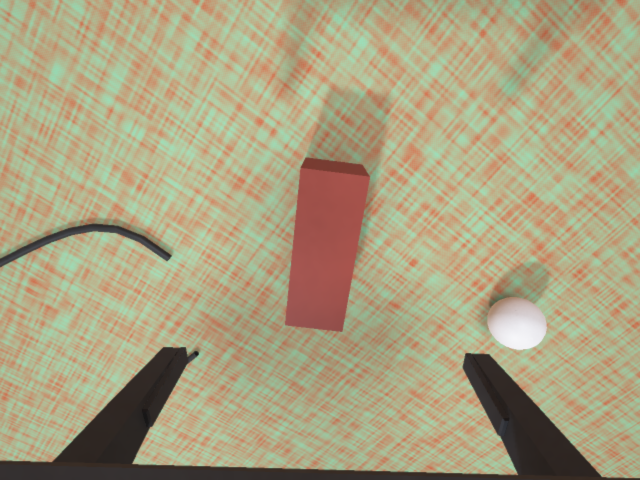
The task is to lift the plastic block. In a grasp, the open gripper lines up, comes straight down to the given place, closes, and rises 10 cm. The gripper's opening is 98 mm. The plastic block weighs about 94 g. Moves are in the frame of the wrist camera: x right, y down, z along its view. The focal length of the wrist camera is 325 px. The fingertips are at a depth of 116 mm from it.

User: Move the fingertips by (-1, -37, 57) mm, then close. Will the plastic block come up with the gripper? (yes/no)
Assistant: yes

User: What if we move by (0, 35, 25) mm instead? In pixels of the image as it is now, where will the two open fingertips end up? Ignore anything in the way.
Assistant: (211, 414) and (437, 420)

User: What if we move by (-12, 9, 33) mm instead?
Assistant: (191, 347) and (405, 352)
